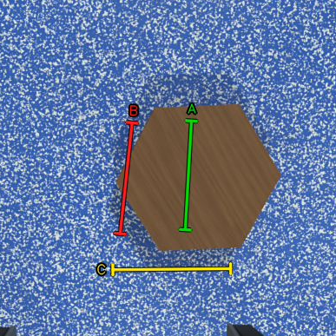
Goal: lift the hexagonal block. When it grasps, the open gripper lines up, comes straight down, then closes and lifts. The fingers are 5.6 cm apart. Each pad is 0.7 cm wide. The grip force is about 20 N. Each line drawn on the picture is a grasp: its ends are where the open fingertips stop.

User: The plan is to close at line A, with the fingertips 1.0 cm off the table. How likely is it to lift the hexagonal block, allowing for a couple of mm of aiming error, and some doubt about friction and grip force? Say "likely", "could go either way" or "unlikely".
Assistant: unlikely
